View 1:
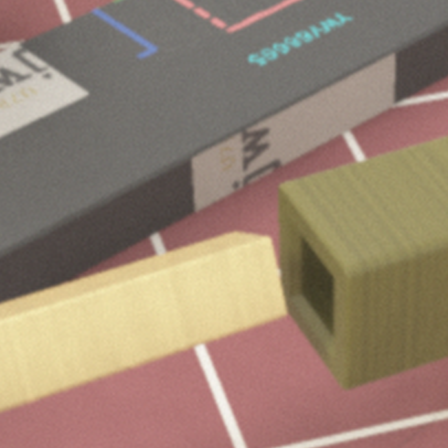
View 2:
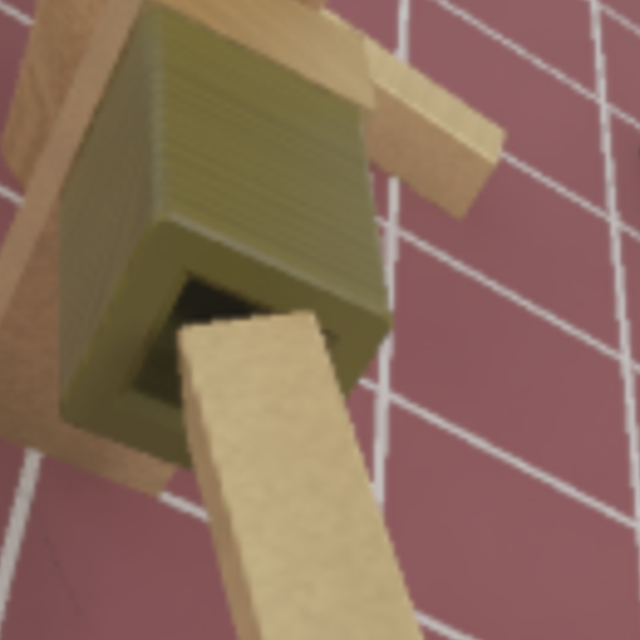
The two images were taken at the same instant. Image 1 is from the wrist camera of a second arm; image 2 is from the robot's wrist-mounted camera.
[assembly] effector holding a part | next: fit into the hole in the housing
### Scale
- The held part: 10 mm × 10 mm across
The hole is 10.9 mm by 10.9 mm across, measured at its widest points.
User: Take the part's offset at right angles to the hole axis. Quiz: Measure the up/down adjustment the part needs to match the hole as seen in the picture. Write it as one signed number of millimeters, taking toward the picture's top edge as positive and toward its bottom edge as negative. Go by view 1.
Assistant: -3.6 mm
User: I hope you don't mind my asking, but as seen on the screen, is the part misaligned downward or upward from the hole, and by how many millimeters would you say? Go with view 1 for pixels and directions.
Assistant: Upward, 3.6 mm
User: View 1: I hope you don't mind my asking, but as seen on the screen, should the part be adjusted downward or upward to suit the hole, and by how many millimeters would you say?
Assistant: Downward, 3.6 mm
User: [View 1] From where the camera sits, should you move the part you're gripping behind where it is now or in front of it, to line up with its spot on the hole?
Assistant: Behind
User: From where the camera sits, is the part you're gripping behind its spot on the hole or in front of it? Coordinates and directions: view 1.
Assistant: In front
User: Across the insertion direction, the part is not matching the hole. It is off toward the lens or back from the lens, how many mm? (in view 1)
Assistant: Toward the lens, 2.7 mm.
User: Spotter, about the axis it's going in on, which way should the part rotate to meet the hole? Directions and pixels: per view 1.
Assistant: Clockwise
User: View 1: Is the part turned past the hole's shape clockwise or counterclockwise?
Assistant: counterclockwise
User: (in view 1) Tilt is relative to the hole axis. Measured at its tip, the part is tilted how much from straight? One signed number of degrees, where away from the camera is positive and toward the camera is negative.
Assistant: +7.3°
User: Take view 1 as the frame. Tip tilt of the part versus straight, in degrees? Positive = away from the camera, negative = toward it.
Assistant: +7.3°
